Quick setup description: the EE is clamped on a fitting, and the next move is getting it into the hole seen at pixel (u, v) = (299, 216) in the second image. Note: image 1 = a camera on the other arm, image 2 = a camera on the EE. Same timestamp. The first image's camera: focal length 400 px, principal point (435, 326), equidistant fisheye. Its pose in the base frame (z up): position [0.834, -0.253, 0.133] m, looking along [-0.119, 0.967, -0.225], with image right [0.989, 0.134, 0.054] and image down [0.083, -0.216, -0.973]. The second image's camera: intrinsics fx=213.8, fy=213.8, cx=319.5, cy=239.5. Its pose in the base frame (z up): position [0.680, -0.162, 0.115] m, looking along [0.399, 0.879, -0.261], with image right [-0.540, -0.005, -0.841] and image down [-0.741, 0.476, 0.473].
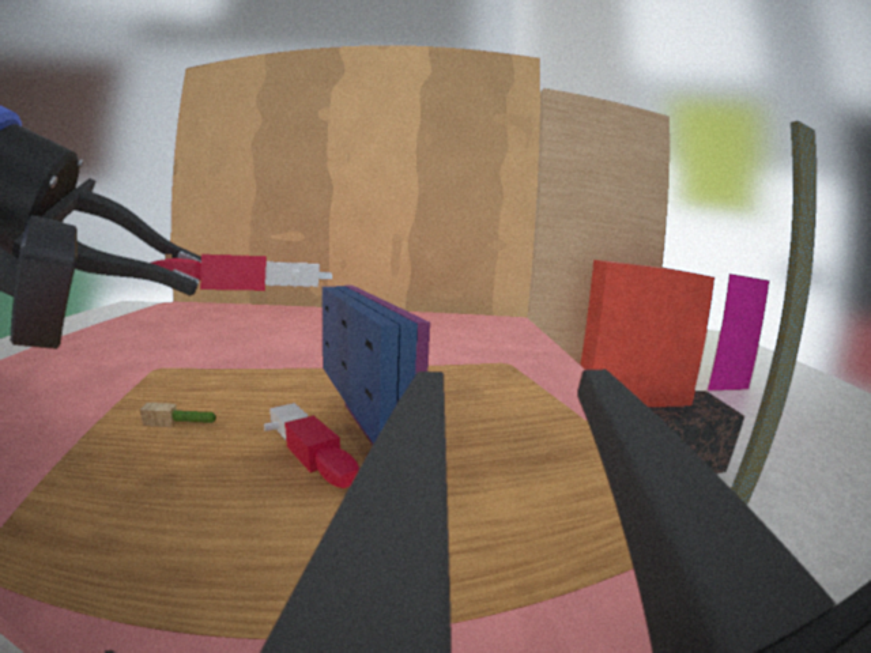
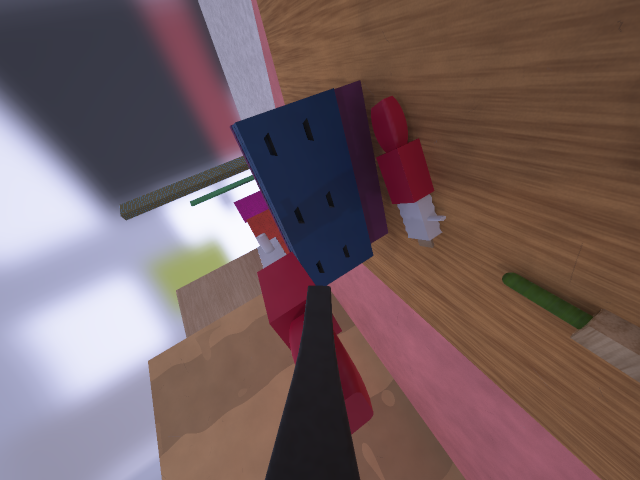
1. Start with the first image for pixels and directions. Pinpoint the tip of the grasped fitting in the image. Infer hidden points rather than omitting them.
(329, 275)
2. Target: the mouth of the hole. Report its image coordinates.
(344, 323)
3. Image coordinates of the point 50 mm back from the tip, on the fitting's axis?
(242, 272)
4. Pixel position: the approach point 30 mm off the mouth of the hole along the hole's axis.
(292, 326)
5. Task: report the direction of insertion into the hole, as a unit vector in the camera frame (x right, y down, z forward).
[0.89, -0.06, 0.46]
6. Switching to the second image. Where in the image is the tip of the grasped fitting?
(271, 249)
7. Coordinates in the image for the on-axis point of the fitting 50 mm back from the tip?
(291, 291)
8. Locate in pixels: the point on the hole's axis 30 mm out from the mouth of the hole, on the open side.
(318, 229)
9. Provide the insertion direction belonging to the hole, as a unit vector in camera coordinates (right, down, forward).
[-0.44, -0.33, 0.83]
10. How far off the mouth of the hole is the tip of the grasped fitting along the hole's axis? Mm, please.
6.7 mm
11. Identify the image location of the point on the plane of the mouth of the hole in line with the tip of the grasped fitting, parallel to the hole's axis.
(269, 246)
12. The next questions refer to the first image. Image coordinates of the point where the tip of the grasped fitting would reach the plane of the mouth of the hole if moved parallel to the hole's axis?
(340, 275)
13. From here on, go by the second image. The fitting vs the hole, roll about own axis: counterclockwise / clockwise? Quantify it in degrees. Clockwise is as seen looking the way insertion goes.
counterclockwise, 4 degrees
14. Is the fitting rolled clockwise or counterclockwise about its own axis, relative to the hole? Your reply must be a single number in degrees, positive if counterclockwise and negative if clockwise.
4
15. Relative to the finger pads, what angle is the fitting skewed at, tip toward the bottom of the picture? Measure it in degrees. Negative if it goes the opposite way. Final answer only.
3
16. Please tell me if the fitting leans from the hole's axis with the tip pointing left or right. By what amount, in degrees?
right, 5 degrees
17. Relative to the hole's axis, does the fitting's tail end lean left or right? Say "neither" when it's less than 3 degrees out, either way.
left
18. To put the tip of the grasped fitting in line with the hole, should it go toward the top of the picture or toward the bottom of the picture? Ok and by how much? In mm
up, 17.6 mm
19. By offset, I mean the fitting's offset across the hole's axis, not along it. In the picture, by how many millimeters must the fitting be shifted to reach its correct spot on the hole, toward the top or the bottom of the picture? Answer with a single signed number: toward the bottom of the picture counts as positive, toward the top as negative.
-17.6 mm
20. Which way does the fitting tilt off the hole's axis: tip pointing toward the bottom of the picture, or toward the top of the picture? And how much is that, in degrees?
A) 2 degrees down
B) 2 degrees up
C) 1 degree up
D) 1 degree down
A
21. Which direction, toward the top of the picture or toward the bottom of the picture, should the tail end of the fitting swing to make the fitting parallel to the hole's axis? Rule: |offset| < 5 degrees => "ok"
ok
